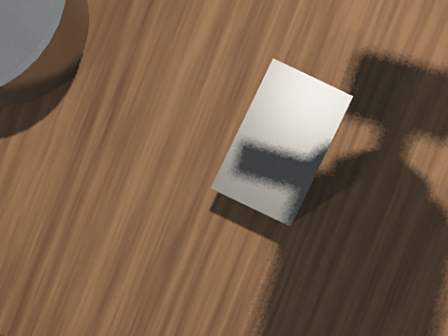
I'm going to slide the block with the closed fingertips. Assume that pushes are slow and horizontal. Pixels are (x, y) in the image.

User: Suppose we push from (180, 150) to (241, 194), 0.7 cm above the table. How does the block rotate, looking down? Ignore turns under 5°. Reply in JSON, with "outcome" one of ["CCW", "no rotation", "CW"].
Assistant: {"outcome": "CCW"}
